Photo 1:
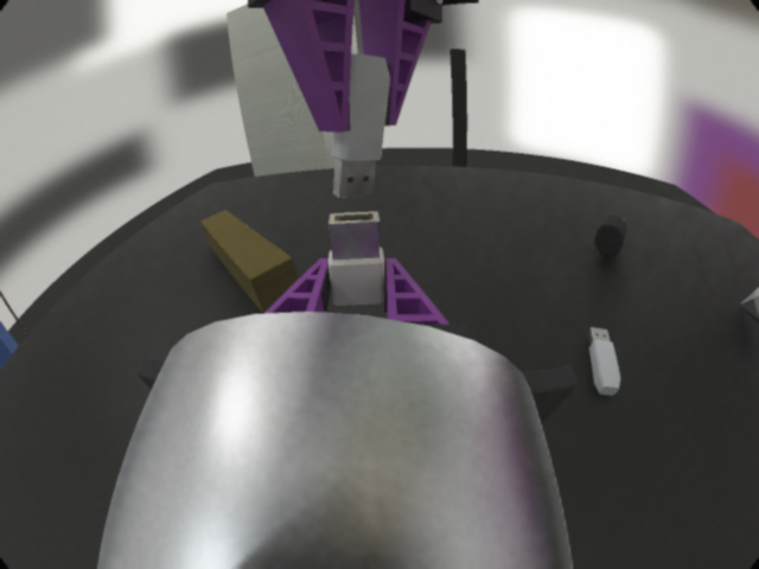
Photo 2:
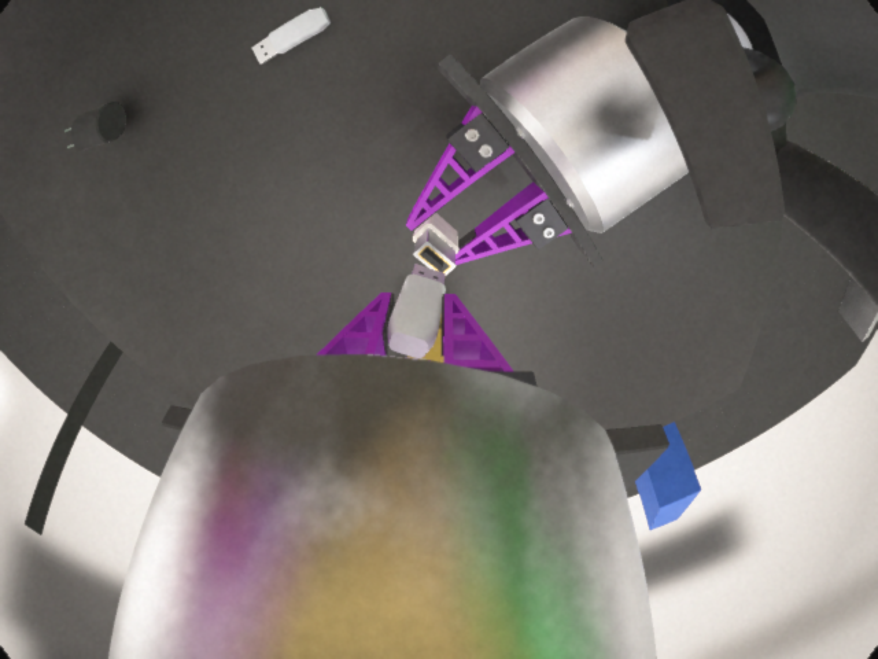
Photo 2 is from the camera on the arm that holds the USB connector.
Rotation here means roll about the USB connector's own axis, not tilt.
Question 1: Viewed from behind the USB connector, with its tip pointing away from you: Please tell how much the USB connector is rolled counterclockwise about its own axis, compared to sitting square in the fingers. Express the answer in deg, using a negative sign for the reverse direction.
-17
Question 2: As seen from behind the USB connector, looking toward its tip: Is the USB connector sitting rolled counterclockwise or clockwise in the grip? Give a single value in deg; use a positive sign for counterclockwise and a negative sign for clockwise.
-17
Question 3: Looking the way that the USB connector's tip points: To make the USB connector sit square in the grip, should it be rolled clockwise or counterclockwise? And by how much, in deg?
Counterclockwise, 17 degrees
